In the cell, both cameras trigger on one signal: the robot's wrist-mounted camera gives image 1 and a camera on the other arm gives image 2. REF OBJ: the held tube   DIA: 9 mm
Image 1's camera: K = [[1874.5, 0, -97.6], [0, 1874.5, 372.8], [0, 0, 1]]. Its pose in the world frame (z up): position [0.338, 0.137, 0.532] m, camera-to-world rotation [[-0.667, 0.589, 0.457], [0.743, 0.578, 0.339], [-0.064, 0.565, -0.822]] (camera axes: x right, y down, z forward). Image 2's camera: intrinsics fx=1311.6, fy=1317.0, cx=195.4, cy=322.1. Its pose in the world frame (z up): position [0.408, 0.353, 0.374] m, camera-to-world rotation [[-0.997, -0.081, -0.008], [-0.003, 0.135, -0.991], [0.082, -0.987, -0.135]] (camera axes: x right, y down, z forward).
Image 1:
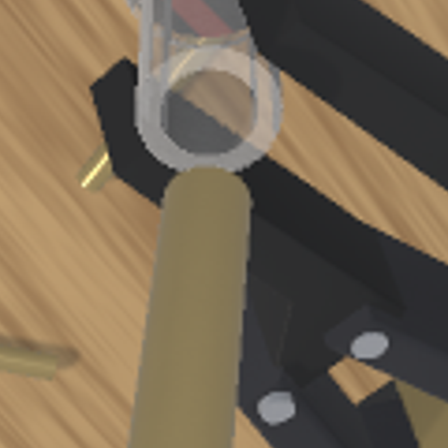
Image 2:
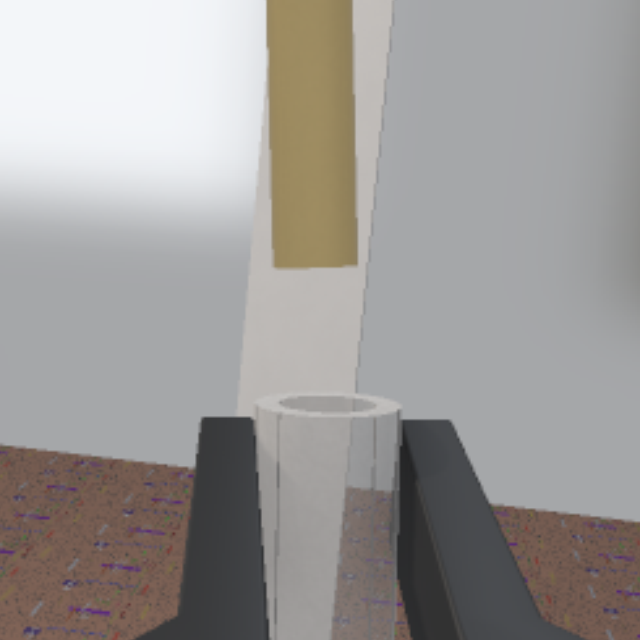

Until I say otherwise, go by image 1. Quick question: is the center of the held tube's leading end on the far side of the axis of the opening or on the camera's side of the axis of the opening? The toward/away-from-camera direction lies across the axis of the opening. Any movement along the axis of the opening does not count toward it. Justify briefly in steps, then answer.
Image 1: tip at (207, 203), opening at (208, 113)
Image 2: tip at (315, 266), opening at (327, 403)
Let g be the gap along the axis, d the offset away from image 1's camera, and s the offset to the right in image 1
s ≈ -0.2 mm
In image 1 it looks 9.2 mm out along the axis: 0.48 g + 0.88 d = 9.2
In image 2 it looks 14.3 mm out along the axis: 0.98 g - 0.14 d - 0.1 s = 14.3
Solving: g = 14.9 mm, d = 2.3 mm
Answer: Far side
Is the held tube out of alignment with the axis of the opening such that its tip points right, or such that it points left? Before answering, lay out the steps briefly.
Tip at (207, 203)
30 mm back along its center line: (188, 376)
If it were straight, that would be at (207, 377)
The difference has a component of 19.6 px left
At about 11.25 px/mm, that's 19.6 / 11.25 = 1.7 mm
Its tail end leans asin(1.7 / 30) = 3° that way, so its tip points right
Answer: Right
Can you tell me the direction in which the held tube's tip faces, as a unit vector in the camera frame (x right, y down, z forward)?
[0.18, -0.59, 0.79]
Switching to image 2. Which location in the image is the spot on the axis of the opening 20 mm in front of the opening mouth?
(331, 217)
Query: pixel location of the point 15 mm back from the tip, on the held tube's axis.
(311, 122)
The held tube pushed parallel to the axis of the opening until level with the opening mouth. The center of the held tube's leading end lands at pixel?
(312, 406)
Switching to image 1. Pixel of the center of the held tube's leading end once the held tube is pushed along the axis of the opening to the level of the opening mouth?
(206, 132)
